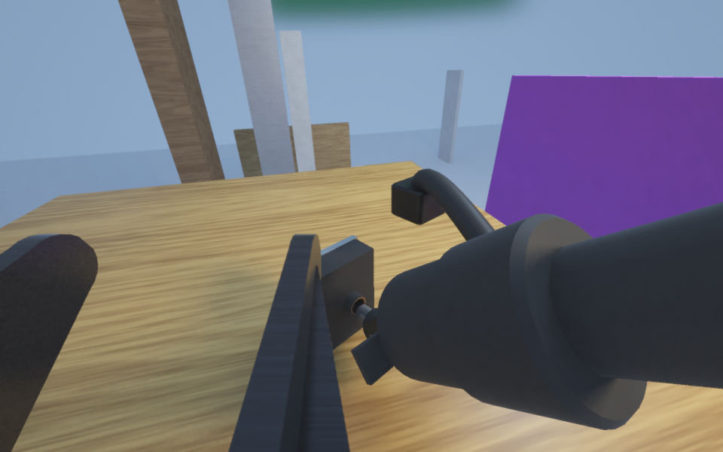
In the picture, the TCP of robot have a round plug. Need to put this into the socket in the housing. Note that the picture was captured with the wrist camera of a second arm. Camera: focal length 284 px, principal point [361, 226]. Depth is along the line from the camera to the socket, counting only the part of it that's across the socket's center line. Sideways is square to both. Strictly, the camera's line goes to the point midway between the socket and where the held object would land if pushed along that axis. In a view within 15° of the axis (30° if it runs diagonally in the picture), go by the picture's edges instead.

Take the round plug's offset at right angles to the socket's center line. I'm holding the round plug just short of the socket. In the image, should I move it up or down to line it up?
up
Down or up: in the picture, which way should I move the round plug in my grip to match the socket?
up
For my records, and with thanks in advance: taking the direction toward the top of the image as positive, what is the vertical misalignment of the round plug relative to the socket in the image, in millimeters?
-1.9 mm
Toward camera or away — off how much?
4.9 mm away from the camera.
